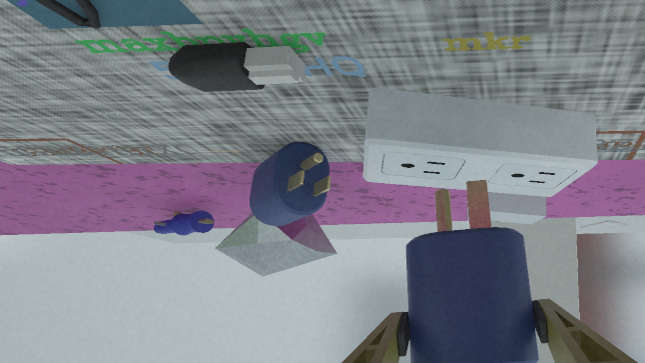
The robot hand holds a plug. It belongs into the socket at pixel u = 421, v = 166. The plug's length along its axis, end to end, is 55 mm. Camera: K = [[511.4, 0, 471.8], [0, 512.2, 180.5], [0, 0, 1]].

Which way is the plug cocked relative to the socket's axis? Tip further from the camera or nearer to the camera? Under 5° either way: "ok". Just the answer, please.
ok

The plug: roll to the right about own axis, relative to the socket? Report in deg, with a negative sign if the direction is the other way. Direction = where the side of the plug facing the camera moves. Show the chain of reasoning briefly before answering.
Across its tip, its midline runs from (434, 191) to (485, 187)
Matched to the socket, that would run from (435, 189) to (485, 188)
So it's rolled about 13° to the left
Answer: -13

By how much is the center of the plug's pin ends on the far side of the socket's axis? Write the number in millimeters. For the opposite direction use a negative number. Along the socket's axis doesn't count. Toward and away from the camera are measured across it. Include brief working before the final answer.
Tip at (460, 189), socket at (421, 166)
Gap along the axis ≈ 22.4 mm
Pushed straight in, it lands at (462, 124)
Its miss has a component of 43.6 px nearer to the camera
Scale that way ≈ 0.94 px/mm
Offset = 43.6 / 0.94 = 46.4 mm
Answer: -46.4

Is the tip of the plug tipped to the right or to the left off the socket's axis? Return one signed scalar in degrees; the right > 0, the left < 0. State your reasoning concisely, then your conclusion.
Tip at (460, 189)
50 mm back along its center line: (474, 353)
If it were straight, that would be at (455, 353)
The difference has a component of 18.2 px to the right
At about 3.45 px/mm, that's 18.2 / 3.45 = 5.3 mm
Its tail end leans asin(5.3 / 50) = 6° that way, so its tip points to the left
Answer: -6

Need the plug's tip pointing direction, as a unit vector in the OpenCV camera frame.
[-0.09, -0.93, 0.34]

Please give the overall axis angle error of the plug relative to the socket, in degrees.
7
